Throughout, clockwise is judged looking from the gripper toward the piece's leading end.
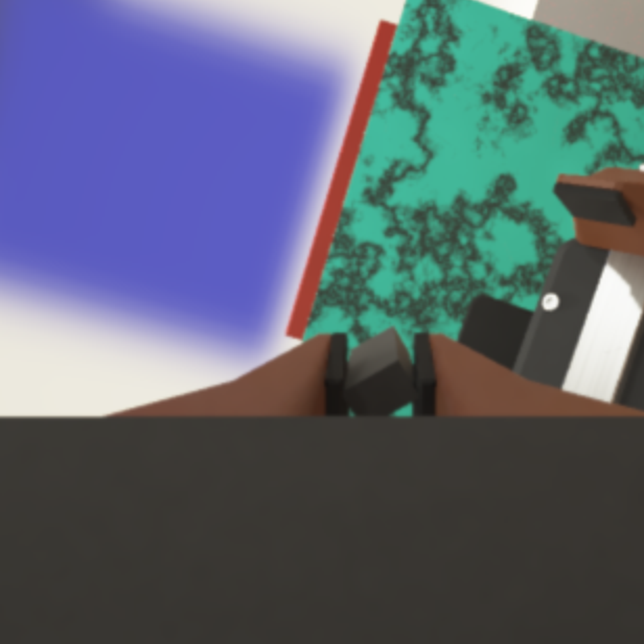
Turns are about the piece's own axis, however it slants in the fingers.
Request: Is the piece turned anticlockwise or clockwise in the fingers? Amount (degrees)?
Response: anticlockwise, 30 degrees
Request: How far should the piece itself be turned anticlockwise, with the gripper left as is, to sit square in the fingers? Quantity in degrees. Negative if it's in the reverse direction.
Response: -30
